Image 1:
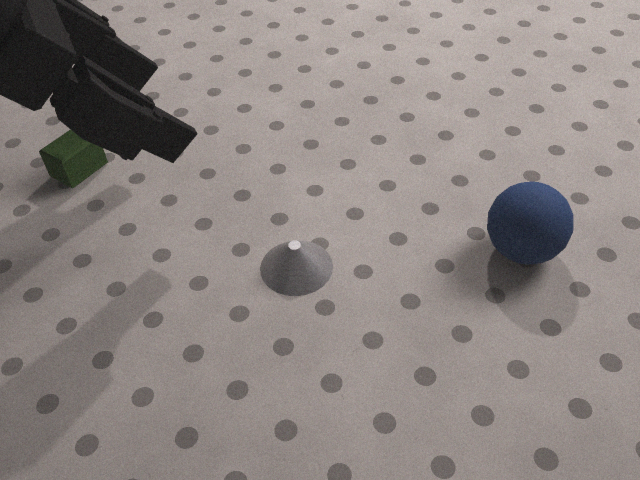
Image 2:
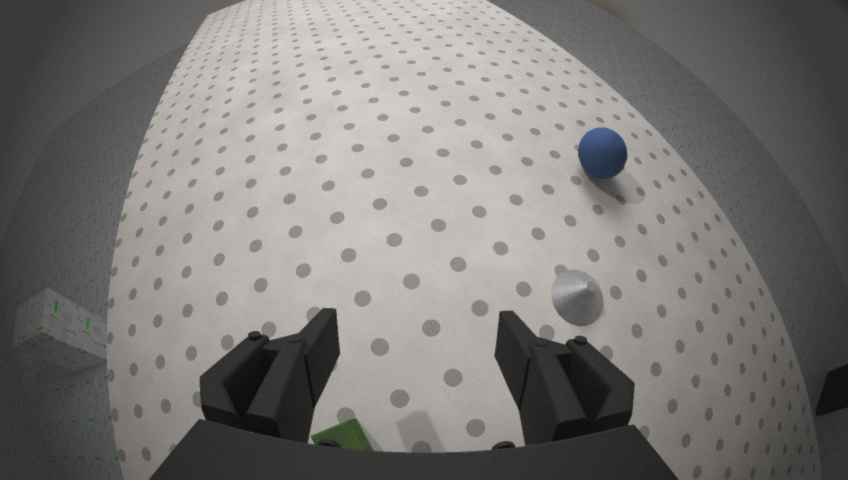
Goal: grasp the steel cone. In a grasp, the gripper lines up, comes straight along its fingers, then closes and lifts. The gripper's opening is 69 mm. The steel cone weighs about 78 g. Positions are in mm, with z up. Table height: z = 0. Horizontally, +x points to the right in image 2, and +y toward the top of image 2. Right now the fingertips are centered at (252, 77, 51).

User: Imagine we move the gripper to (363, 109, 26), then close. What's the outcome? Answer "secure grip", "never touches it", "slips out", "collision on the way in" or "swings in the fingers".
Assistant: never touches it

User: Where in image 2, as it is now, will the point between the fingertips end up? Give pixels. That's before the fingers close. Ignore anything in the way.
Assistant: (600, 282)
